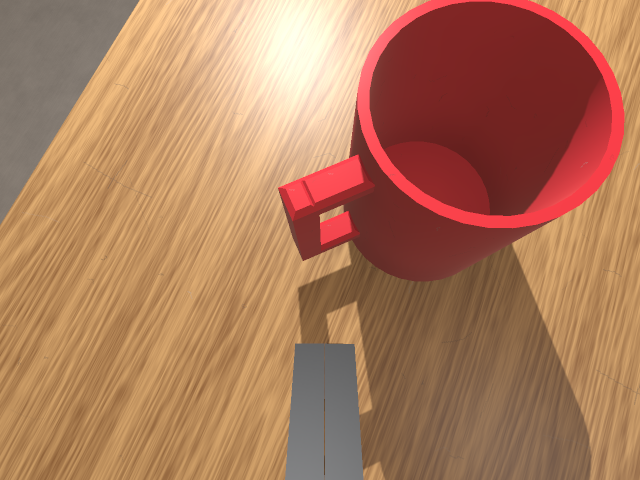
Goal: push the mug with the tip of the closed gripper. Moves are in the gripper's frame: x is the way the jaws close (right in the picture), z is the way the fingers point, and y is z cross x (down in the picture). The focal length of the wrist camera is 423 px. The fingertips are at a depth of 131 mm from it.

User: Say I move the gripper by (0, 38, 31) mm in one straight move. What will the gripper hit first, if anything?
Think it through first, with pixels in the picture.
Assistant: Path of the gripper's tip: (324, 362) to (324, 358)
Height above the table: 71 mm to 23 mm
Nothing is in the way.
Answer: Nothing

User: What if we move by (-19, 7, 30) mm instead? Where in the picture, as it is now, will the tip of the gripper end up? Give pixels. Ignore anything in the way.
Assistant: (275, 307)

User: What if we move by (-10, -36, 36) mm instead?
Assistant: (293, 201)
